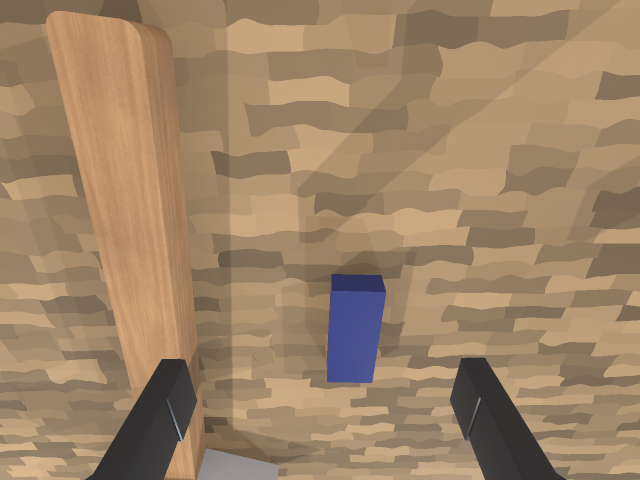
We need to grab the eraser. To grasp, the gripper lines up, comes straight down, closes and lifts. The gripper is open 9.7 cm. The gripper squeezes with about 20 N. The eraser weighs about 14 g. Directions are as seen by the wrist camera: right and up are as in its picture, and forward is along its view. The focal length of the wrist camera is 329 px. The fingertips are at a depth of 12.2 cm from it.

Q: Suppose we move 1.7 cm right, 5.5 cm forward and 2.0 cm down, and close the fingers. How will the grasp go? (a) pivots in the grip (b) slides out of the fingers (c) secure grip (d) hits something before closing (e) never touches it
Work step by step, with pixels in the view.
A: Open fingertips: (262, 374) and (443, 373)
Their height above the table: 0.6 cm
Way in: clear.
The fingers overlap it by 0.7 cm from their tips.
Width at the pads: 2.2 cm
Once gripped, the pads press on it head-on.
Weight: about 14 g
Center of mass: (352, 331), 2.6 cm horizontally from the middle of where it's gripped
The pads can hold that.
Answer: c

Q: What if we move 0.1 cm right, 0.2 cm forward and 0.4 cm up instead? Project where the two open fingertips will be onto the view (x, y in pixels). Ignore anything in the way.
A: (196, 367) and (455, 366)

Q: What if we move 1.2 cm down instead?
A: (191, 412) and (454, 411)

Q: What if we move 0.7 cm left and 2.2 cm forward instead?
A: (194, 359) and (417, 358)

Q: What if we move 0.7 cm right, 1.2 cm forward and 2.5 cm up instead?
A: (222, 305) and (460, 304)
